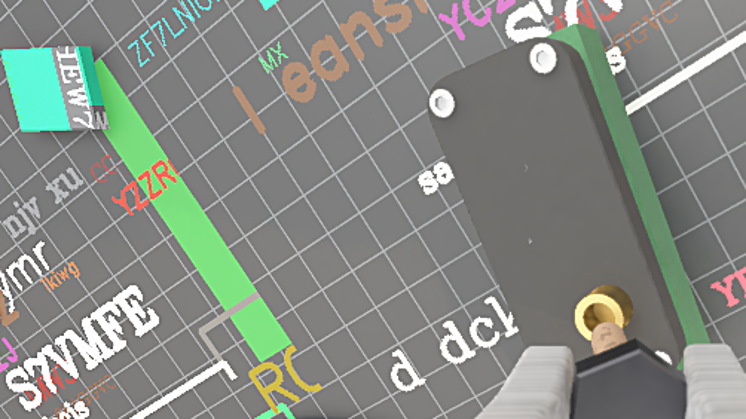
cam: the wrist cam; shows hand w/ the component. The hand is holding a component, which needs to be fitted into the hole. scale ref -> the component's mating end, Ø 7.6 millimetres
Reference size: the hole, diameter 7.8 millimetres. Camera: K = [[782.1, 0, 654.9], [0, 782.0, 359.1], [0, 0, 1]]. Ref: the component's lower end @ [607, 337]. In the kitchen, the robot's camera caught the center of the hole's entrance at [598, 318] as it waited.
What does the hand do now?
Swing the component's back end 20 degrees to the left, pivoting on its leading end. Shift the component 4.3 mm to the left and 2.0 mm toward the top of the picture. Then slide it straight in.
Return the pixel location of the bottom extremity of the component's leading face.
[608, 352]
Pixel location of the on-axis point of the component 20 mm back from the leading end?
[616, 367]
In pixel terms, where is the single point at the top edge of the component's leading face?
[607, 323]
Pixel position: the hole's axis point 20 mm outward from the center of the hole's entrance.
[574, 343]
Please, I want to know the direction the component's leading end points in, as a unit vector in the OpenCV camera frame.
[-0.15, -0.32, 0.94]
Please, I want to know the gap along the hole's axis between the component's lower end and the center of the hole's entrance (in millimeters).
8.4
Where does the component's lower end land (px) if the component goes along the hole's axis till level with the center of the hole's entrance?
[616, 327]
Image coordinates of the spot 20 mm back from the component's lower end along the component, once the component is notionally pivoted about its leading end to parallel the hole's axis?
[582, 365]
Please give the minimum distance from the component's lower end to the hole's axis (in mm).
4.7
